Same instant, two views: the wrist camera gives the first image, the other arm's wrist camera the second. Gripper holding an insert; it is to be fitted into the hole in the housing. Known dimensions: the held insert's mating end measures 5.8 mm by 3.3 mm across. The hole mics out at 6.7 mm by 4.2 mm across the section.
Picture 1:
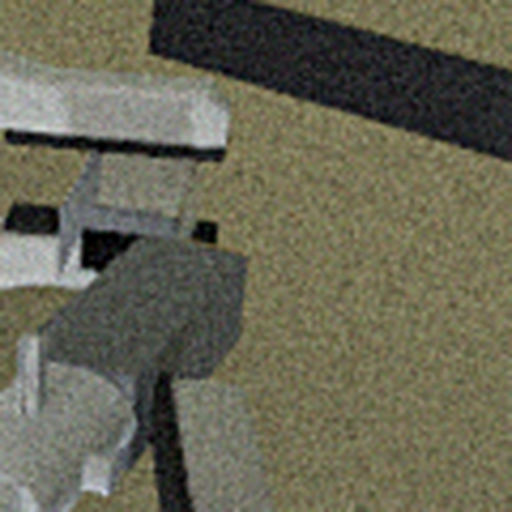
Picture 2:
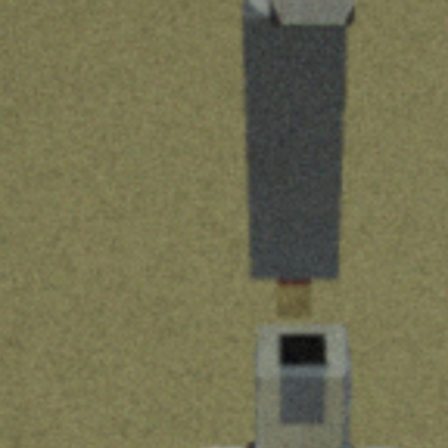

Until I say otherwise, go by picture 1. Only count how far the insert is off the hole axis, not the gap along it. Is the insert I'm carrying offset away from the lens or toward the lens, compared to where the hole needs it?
It's offset toward the lens.

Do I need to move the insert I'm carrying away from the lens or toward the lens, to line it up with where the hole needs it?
I need to move it away from the lens.

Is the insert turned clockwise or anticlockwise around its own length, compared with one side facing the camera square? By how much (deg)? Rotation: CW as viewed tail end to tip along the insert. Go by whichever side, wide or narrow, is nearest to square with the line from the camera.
anticlockwise, 35°

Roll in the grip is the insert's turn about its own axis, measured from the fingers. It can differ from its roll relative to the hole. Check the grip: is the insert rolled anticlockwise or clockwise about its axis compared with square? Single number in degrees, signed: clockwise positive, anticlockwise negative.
0

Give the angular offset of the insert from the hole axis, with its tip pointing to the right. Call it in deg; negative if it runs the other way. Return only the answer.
14

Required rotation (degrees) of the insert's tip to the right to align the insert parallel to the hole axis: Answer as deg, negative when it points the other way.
-14

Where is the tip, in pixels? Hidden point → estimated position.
[216, 261]

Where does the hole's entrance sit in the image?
[116, 253]

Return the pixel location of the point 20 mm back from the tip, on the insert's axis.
[132, 348]

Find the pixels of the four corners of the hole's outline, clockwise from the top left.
[82, 228], [152, 236], [149, 277], [80, 268]

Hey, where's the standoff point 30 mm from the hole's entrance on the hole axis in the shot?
[50, 406]

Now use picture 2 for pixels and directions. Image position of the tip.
[293, 299]

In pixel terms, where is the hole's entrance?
[302, 349]

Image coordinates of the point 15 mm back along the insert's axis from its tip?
[294, 170]

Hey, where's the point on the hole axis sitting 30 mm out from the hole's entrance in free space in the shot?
[305, 14]

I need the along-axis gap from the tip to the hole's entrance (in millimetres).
0.8 mm

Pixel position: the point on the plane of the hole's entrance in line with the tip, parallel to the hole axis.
[293, 307]

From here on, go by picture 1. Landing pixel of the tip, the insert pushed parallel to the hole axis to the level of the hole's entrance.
[217, 257]
